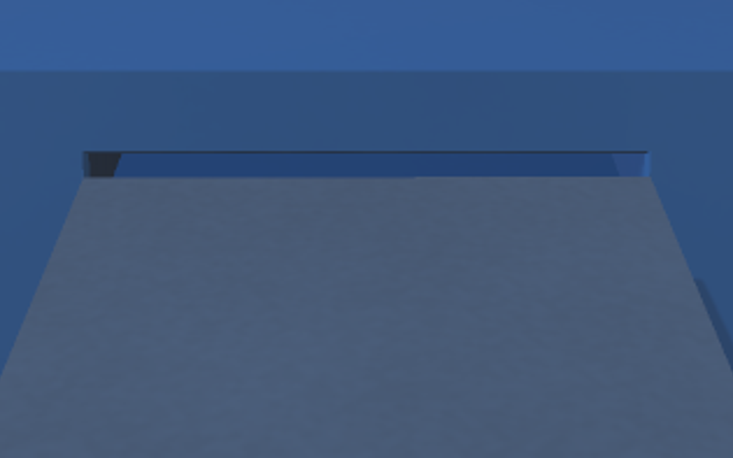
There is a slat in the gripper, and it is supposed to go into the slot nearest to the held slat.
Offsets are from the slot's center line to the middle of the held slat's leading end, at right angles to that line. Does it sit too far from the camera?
No.
